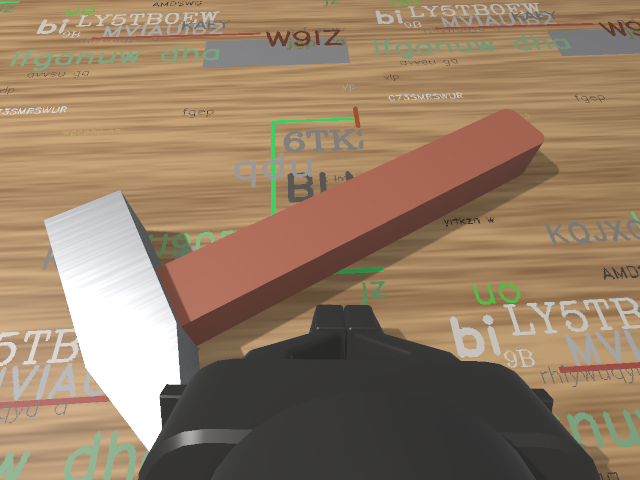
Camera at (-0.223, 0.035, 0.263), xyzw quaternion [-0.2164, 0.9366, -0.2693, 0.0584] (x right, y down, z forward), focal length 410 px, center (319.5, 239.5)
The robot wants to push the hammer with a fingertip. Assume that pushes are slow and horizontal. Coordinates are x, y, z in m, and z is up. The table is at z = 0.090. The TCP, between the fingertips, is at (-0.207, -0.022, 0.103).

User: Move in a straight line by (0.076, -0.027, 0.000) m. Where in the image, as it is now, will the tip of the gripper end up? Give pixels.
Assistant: (222, 212)

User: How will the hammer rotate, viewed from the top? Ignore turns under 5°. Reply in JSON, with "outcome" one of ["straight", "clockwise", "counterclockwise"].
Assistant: {"outcome": "counterclockwise"}
